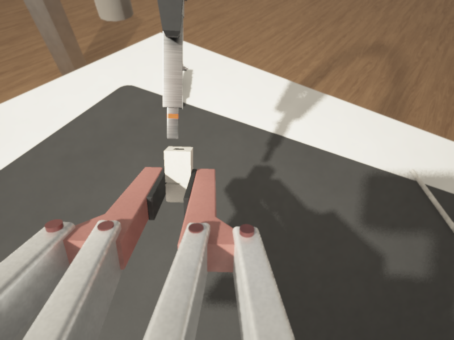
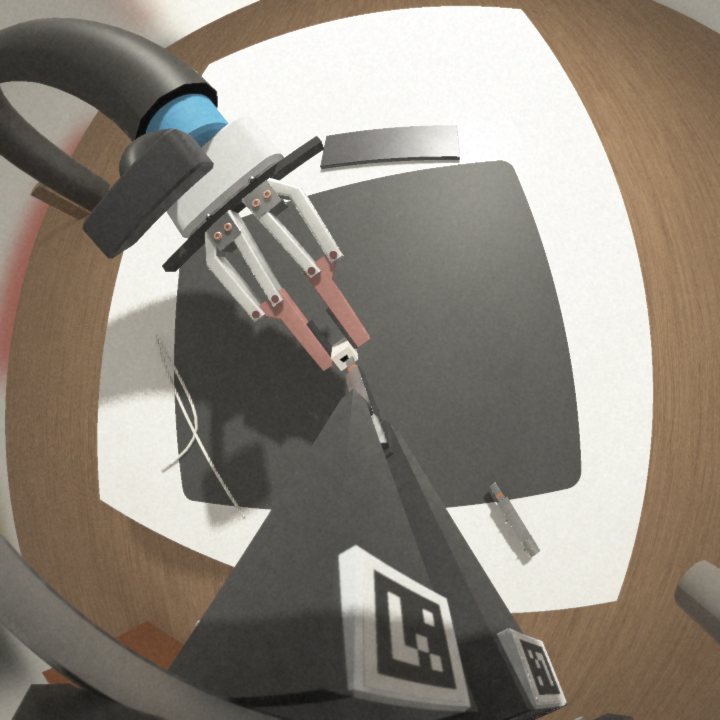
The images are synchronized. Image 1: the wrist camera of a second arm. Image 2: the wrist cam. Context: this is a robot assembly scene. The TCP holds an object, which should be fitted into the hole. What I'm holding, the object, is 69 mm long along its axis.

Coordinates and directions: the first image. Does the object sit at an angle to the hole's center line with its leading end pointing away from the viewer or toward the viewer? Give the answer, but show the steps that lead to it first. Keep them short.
If it were straight, the object would be seen about 79° from end-on
It's seen about 91° from end-on
Its back end leans 91 - 79 = 12° away from the viewer, so its leading end points toward the viewer
Answer: Toward
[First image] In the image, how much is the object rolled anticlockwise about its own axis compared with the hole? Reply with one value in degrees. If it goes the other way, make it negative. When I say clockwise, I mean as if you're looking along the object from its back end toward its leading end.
7
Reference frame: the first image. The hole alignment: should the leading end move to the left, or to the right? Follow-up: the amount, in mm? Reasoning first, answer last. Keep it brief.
Leading end at (172, 138), hole at (179, 149)
Gap along the axis ≈ 4.6 mm
Pushed straight in, it lands at (173, 148)
Its miss has a component of 5.9 px to the left
Scale that way ≈ 2.2 px/mm
Offset = 5.9 / 2.2 = 2.7 mm
Answer: Right, 2.7 mm
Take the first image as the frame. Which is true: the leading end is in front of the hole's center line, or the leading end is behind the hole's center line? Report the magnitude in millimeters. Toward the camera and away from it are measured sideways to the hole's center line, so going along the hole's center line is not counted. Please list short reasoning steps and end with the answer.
The first image: leading end at (172, 138), hole at (179, 149)
The second image: leading end at (350, 360), hole at (344, 358)
Let g be the gap along the axis, d the offset away from the first image's camera, and s the offset to the right in the first image
s ≈ -2.7 mm
In the first image it looks 4.8 mm out along the axis: 0.97 g + 0.23 d = 4.8
In the second image it looks 3.0 mm across the axis (right is positive): 0.71 d - 0.7 s = 3.0
Solving: g = 4.6 mm, d = 1.6 mm
Answer: Behind, 1.6 mm
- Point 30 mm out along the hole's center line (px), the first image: (177, 80)
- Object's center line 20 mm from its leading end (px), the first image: (173, 94)
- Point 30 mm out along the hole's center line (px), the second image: (345, 380)
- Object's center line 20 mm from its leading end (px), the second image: (356, 379)
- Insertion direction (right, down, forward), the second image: [-0.05, -0.32, 0.94]
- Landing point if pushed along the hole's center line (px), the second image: (350, 357)
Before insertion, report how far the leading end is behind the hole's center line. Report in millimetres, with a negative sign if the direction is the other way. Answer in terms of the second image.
-0.7
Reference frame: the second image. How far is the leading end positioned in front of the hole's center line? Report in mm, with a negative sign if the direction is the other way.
0.7
